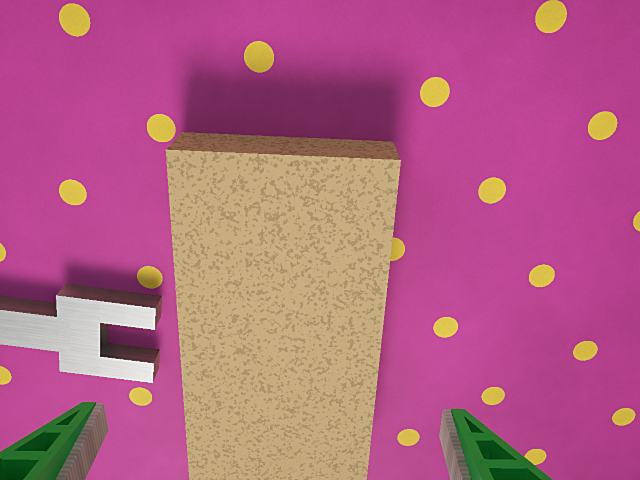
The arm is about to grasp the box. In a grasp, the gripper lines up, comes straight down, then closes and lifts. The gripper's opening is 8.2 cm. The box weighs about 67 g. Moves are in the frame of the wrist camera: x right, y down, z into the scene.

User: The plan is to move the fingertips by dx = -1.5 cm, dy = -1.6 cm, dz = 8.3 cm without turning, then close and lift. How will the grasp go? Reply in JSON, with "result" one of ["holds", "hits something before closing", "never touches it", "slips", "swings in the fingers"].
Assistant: {"result": "hits something before closing"}
